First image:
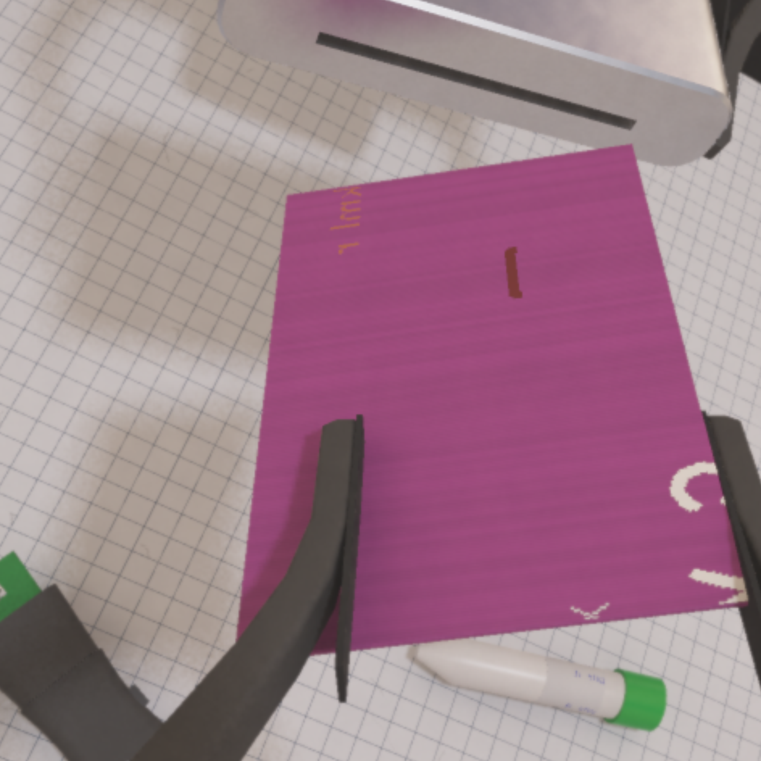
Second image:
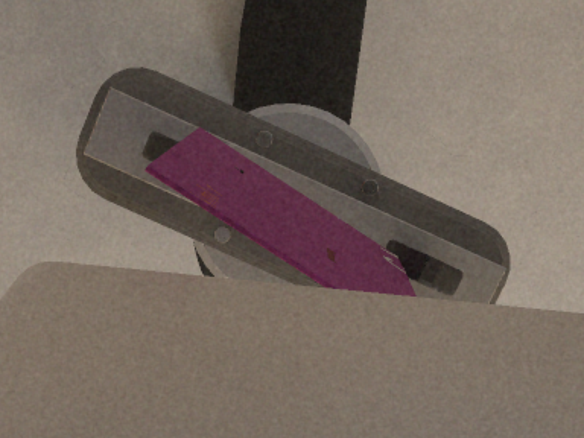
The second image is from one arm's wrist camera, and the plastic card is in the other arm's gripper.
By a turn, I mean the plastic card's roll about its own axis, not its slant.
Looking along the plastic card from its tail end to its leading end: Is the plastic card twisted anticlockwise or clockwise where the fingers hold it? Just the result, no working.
anticlockwise

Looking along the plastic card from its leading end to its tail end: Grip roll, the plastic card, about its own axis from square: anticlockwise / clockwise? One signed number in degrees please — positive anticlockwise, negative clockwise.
-8

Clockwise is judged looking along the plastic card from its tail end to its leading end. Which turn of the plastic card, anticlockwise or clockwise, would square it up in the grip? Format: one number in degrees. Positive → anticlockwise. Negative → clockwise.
-8

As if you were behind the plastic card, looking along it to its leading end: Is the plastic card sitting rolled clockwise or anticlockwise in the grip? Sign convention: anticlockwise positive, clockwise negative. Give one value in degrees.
8
